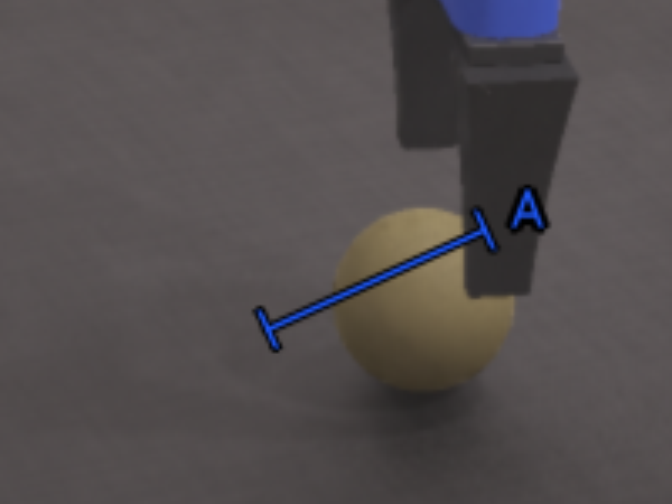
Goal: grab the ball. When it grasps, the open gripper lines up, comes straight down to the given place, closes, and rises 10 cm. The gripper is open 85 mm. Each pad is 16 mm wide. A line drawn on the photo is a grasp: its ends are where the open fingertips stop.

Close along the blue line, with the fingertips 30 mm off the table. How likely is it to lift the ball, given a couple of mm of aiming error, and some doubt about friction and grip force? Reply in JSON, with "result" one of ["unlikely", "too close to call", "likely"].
{"result": "likely"}
